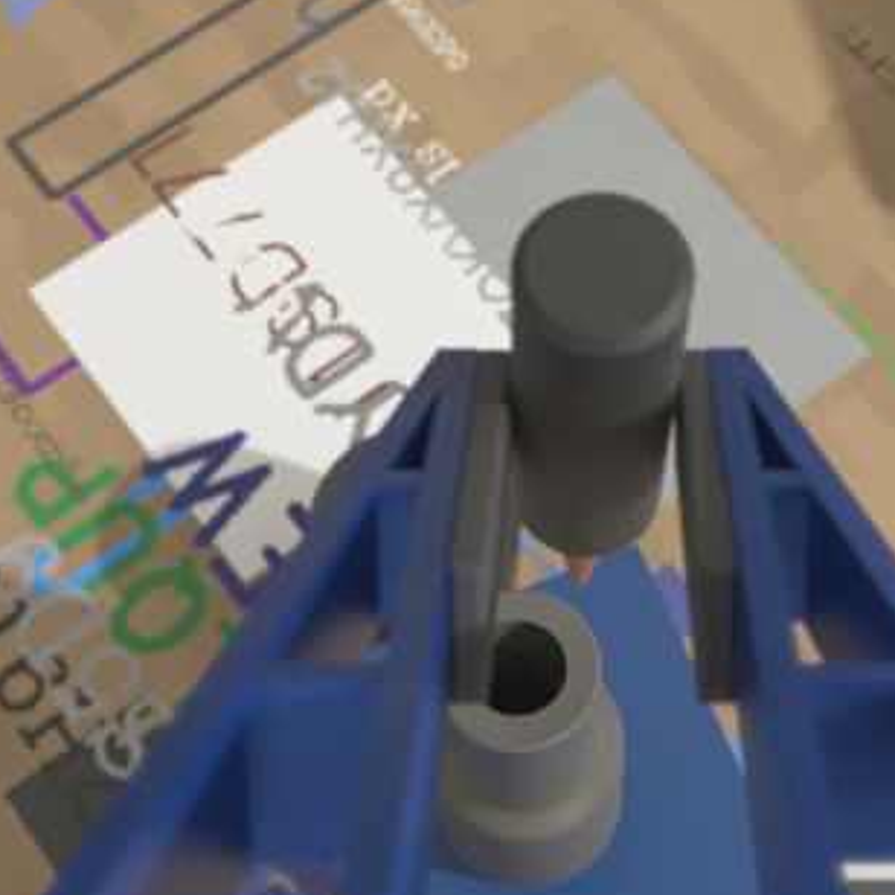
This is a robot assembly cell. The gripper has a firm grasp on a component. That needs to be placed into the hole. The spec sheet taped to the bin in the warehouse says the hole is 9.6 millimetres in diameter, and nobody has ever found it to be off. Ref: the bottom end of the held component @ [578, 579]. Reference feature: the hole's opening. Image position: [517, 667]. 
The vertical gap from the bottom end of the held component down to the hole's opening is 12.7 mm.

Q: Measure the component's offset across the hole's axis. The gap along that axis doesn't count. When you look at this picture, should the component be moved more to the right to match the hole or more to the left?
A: left

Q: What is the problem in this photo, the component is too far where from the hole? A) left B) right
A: B

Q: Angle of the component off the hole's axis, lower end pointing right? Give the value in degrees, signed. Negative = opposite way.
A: -2

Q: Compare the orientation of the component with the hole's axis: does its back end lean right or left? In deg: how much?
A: 2° right

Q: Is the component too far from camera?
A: Yes
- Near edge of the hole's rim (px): [519, 716]
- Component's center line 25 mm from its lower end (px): [586, 475]
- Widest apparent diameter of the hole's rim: 100 px
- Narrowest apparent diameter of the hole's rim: 96 px
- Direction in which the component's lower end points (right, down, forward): [-0.03, 0.46, 0.89]
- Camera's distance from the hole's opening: 21.2 cm
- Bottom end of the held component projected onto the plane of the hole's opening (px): [579, 624]
